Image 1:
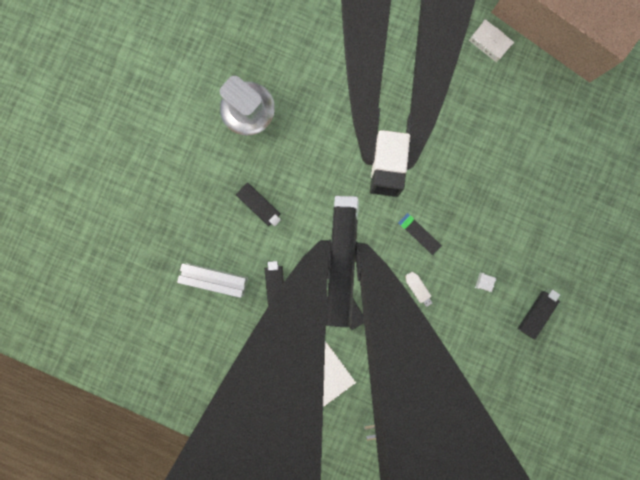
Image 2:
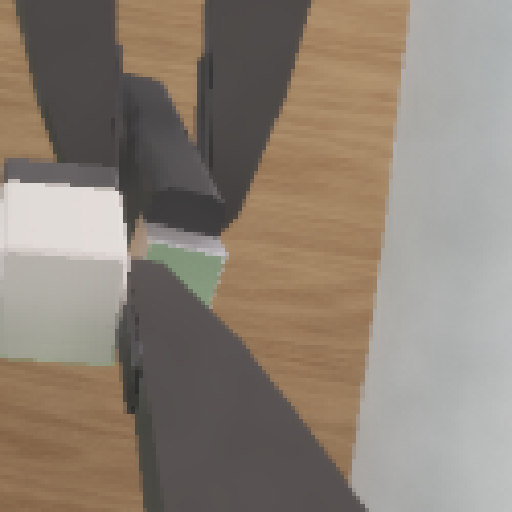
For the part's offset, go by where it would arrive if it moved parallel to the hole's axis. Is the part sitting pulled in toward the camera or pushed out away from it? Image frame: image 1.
Pushed out away from the camera, 8 mm.
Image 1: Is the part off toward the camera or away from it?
away
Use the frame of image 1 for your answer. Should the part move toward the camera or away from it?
toward
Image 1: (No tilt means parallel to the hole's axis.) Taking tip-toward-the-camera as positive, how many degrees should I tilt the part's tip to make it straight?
-3.2 degrees
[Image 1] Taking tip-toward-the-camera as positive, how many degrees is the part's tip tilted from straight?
3.2 degrees
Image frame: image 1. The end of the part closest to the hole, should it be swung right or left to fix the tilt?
It should be swung right.
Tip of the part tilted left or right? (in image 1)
Left
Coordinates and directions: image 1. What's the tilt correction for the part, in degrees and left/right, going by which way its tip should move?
3.0° right
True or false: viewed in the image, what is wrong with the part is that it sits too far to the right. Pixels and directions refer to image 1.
False
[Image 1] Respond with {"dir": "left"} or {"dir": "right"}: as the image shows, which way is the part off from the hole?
{"dir": "left"}
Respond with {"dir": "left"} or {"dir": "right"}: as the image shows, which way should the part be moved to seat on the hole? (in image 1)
{"dir": "right"}
